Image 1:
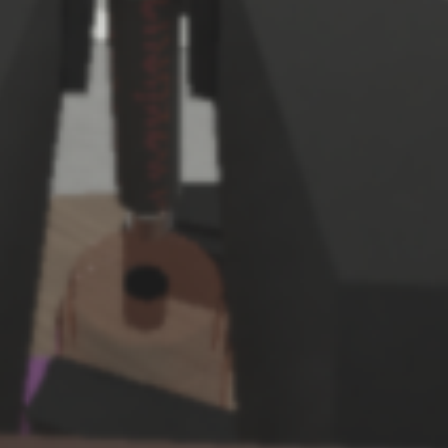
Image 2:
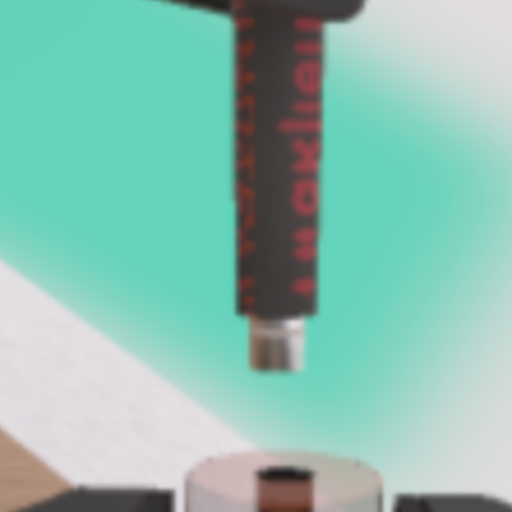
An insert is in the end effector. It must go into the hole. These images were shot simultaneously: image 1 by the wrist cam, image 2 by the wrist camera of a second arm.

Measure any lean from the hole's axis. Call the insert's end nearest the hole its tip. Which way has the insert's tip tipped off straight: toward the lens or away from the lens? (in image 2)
Toward the lens, by 2°.
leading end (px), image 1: (149, 225)
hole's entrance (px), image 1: (145, 282)
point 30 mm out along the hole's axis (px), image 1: (152, 79)
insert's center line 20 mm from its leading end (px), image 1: (145, 85)
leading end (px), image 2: (275, 368)
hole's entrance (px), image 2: (284, 474)
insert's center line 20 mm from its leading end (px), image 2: (277, 145)
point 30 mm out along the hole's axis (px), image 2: (291, 146)
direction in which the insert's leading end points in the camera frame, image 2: [0.00, 0.99, 0.15]
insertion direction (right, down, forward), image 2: [-0.01, 0.98, 0.19]
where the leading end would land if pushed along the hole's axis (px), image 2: (273, 475)
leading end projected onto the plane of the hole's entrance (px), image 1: (146, 290)
